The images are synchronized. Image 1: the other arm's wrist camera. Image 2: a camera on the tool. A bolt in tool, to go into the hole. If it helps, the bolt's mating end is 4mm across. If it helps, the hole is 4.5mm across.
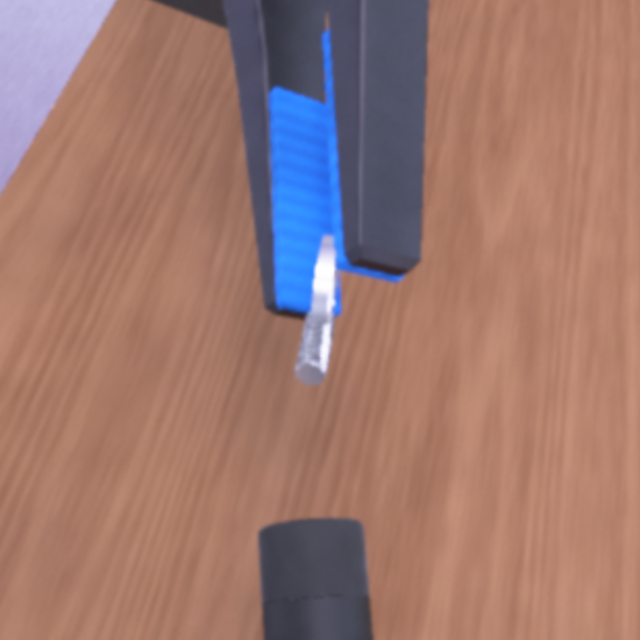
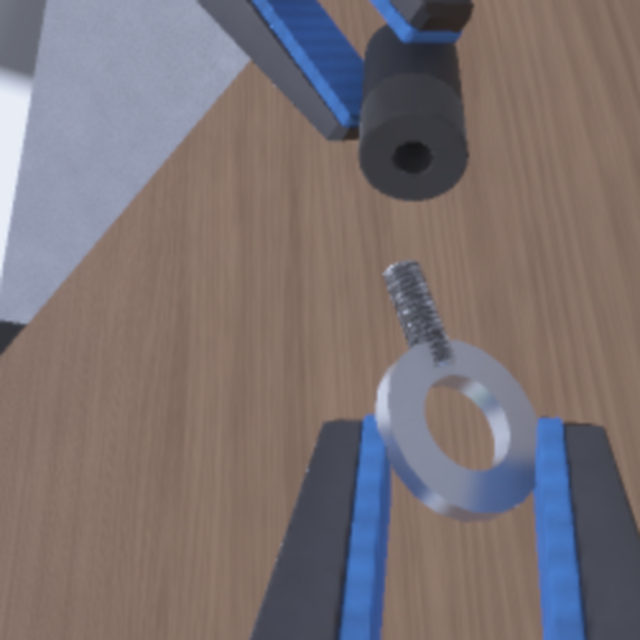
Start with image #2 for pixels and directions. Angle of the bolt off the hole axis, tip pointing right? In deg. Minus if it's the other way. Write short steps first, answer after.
Tip at (401, 269)
20 mm back along its center line: (474, 464)
If it were straight, that would be at (401, 426)
The difference has a component of 74.2 px right
At about 11.71 px/mm, that's 74.2 / 11.71 = 6.3 mm
Its rear end leans asin(6.3 / 20) = 18° that way, so its tip points left
Final answer: -18
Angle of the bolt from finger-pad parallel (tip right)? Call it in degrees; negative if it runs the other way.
-21
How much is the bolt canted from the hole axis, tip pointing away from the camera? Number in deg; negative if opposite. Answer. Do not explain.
-26
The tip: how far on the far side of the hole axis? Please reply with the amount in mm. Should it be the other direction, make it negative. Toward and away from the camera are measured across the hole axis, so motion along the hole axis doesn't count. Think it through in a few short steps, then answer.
Image #2: tip at (401, 269), hole at (413, 158)
Image #1: tip at (310, 374), hole at (310, 526)
Let g be the gap along the axis, d the offset away from image #2's camera, and s the offset to the right in image #2
s ≈ -1.5 mm
In image #2 it looks 10.9 mm out along the axis: 0.55 g + 0.83 d + 0.01 s = 10.9
In image #1 it looks 18.8 mm out along the axis: 0.99 g - 0.08 d - 0.13 s = 18.8
Solving: g = 18.8 mm, d = 0.7 mm
Final answer: 0.7
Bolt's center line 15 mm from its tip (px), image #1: (323, 302)
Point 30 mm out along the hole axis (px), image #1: (294, 296)
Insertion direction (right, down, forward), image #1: [0.07, 0.96, -0.27]
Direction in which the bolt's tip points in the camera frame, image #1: [-0.12, 0.71, -0.70]
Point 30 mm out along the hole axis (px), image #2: (417, 344)
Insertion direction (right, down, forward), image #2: [-0.02, -0.53, 0.85]
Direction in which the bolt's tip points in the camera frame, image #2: [-0.33, -0.80, 0.51]
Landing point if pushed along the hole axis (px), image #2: (400, 163)
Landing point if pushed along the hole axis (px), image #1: (321, 524)
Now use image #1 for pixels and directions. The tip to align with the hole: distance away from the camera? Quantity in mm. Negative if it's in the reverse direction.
0.9
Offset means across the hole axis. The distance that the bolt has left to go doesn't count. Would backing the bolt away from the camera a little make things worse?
No
